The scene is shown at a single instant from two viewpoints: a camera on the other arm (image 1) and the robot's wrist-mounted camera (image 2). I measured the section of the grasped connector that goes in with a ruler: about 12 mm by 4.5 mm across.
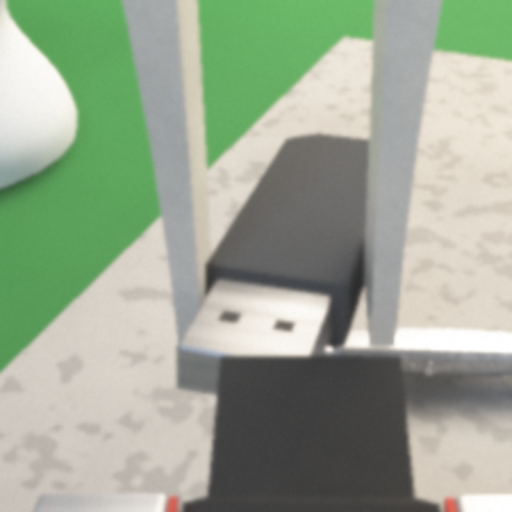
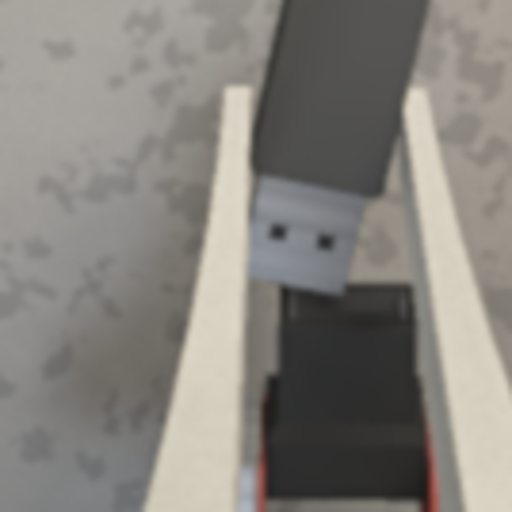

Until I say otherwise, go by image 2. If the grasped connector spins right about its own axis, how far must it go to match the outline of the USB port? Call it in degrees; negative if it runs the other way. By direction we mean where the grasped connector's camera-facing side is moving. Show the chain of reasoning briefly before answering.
Across its tip, its midline runs from x=236, y=266 to x=342, y=288
Matched to the USB port, that would run from x=236, y=266 to x=342, y=288
So it's rolled about 0°
Final answer: 0
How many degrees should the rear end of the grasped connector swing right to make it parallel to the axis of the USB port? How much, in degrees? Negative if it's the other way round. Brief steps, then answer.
Tip at x=289, y=277
30 mm back along its center line: x=350, y=18
If it were straight, that would be at x=289, y=40
The difference has a component of 60.4 px right
At about 9.43 px/mm, that's 60.4 / 9.43 = 6.4 mm
Its rear end leans asin(6.4 / 30) = 12° that way, so its tip points left
Final answer: -12
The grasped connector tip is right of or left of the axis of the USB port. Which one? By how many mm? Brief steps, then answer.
Tip at x=289, y=277, USB port at x=347, y=303
Gap along the axis ≈ 1.9 mm
Pushed straight in, it lands at x=289, y=291
Its miss has a component of 57.8 px left
Scale that way ≈ 9.09 px/mm
Offset = 57.8 / 9.09 = 6.4 mm
Final answer: Left, 6.4 mm
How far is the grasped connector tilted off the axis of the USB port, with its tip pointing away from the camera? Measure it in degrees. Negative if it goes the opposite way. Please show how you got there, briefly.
If it were straight, the grasped connector would be seen about 51° from end-on
It's seen about 67° from end-on
Its rear end leans 67 - 51 = 16° away from the camera, so its tip points toward the camera
Final answer: -16
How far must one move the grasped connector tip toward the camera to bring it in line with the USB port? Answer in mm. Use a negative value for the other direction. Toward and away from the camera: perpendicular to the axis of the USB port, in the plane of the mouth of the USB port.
1.7
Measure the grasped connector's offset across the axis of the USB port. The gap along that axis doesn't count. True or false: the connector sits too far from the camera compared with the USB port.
True
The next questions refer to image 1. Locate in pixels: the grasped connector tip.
x=239, y=379
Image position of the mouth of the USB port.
x=310, y=383
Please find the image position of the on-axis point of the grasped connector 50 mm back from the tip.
x=343, y=157
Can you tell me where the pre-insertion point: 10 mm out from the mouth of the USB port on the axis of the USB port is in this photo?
x=310, y=295
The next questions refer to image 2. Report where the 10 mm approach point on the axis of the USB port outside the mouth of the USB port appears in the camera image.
x=348, y=227
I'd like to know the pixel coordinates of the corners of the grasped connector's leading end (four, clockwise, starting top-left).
x=236, y=257, x=341, y=279, x=343, y=297, x=236, y=275
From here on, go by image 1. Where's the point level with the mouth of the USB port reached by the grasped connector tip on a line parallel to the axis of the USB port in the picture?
x=237, y=397
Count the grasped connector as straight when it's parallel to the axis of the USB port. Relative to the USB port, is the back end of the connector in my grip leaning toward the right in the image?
Yes
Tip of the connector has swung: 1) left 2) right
1
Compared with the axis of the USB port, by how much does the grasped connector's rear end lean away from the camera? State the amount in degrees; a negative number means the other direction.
14
